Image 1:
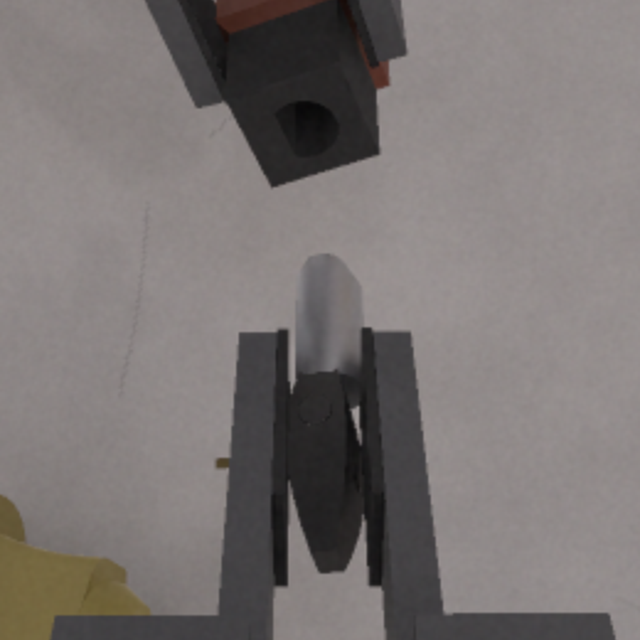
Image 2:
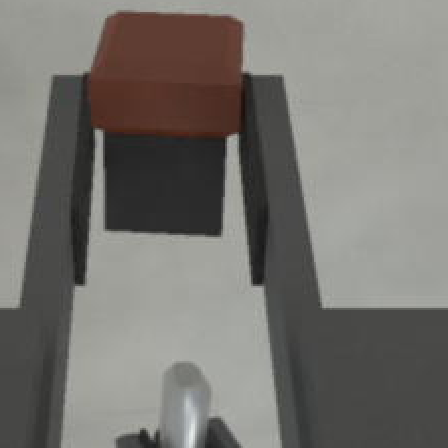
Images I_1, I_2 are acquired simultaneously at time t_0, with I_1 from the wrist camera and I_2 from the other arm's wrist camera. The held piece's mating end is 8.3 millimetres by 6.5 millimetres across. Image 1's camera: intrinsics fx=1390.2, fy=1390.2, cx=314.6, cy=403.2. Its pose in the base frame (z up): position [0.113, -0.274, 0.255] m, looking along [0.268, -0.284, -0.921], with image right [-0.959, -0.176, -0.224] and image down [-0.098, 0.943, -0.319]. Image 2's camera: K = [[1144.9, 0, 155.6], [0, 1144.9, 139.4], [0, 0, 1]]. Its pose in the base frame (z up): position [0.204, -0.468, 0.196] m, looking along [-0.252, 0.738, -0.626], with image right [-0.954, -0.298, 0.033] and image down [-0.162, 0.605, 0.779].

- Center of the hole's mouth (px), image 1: (303, 129)
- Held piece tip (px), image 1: (323, 267)
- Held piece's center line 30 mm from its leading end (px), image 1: (326, 514)
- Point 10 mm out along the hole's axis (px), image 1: (303, 182)
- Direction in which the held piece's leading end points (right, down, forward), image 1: [-0.01, -0.85, 0.53]
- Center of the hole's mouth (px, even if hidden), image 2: (167, 204)
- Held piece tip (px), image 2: (184, 374)
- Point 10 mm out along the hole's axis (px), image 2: (166, 267)
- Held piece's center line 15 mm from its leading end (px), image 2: (177, 440)
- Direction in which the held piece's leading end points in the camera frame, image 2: [0.05, -0.78, -0.62]
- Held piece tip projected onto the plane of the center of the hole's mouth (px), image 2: (188, 211)
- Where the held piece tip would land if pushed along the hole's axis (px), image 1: (321, 114)
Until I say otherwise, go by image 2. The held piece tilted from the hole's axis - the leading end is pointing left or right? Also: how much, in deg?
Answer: Right, 3°
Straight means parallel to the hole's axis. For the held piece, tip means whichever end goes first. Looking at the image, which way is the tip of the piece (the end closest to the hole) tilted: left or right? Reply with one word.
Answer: right
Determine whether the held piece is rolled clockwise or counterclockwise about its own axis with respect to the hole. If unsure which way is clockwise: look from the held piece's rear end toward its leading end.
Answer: Clockwise
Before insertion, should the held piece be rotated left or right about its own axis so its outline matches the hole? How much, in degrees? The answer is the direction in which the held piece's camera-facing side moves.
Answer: Left, 10°
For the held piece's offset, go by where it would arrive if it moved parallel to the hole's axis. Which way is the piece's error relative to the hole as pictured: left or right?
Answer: Right
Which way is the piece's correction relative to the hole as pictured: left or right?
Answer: Left
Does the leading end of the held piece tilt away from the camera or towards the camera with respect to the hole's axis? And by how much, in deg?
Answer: Towards, 9°
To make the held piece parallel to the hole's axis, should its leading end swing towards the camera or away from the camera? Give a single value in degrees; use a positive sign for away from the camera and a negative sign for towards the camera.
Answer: +9
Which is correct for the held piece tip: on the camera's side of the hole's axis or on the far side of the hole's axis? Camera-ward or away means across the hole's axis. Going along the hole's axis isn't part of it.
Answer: Camera's side
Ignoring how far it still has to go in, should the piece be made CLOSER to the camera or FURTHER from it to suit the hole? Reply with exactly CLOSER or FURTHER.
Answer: FURTHER
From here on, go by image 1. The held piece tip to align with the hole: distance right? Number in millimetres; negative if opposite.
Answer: -2.2
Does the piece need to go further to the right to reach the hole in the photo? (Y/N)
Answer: N
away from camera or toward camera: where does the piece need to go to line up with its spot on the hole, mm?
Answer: away from camera, 2.3 mm
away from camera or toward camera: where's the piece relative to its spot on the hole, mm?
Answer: toward camera, 2.3 mm
